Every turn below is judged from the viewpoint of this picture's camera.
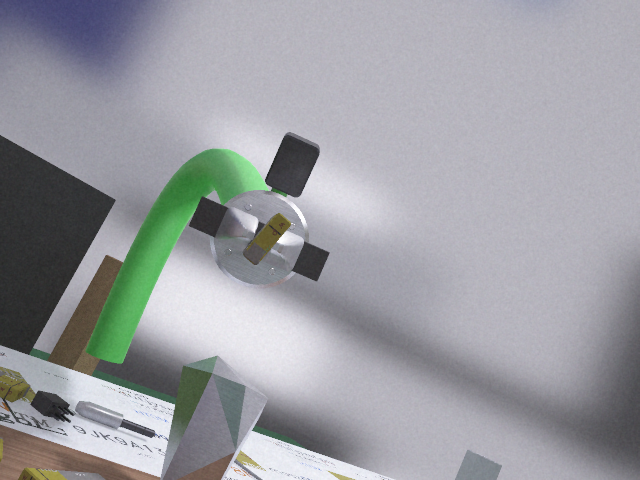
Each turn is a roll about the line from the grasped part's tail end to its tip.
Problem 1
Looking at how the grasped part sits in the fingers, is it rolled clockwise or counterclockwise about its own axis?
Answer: clockwise
